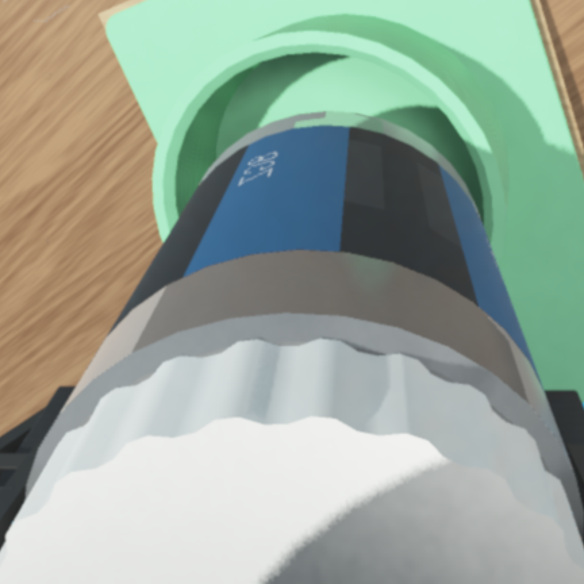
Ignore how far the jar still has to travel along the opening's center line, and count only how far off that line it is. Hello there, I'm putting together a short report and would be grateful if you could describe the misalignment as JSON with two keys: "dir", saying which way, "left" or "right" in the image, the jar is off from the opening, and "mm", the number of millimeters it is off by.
{"dir": "right", "mm": 4.4}

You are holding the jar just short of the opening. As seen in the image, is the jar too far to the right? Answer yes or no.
Yes

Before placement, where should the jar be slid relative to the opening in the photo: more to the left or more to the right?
It should be slid more to the left.

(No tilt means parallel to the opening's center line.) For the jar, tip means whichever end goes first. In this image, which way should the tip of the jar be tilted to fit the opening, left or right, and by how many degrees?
Right, 12 degrees

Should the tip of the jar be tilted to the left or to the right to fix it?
The tip should be tilted to the right.

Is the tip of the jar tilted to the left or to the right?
The tip is tilted to the left.

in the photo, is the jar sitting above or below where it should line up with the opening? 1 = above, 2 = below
2

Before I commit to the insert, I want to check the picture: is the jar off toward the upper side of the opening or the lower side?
It's off toward the lower side in the picture.
